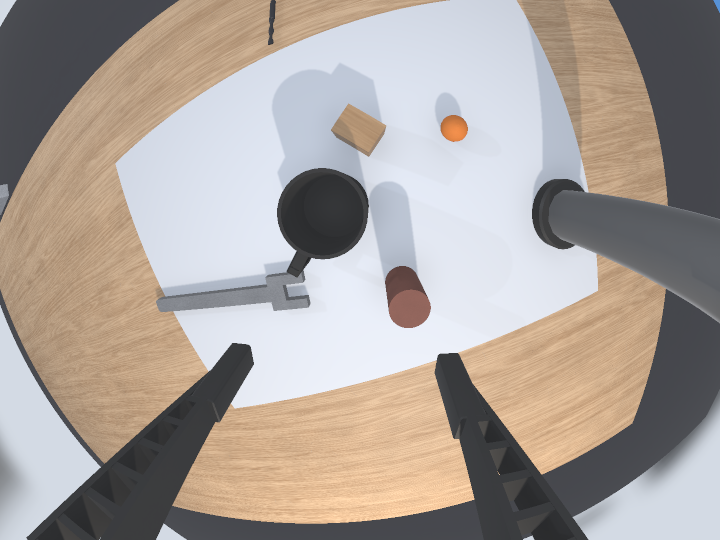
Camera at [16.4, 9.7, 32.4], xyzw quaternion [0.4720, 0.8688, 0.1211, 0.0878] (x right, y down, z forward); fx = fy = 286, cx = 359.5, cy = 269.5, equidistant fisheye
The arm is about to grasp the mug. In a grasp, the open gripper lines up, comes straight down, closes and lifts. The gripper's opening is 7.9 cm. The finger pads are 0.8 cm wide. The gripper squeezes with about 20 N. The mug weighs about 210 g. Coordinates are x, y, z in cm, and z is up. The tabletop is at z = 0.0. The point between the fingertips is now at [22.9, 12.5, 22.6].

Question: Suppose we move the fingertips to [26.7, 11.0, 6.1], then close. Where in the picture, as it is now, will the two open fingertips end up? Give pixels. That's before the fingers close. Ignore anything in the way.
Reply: [286, 281] and [365, 283]

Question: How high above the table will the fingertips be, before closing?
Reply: 6.1 cm

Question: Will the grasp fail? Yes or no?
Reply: Yes
